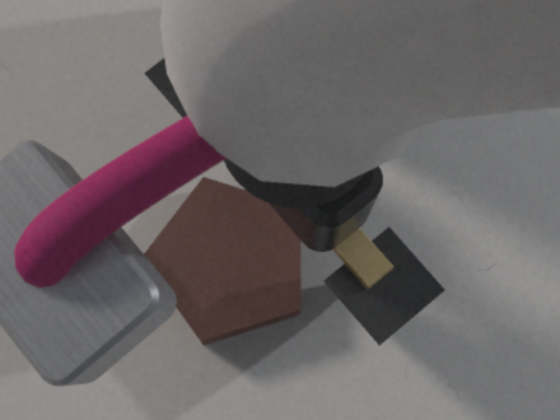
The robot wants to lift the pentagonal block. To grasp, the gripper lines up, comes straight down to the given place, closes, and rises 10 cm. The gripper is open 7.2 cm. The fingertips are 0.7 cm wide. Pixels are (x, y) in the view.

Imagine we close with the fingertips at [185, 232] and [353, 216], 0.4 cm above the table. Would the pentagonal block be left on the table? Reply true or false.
true
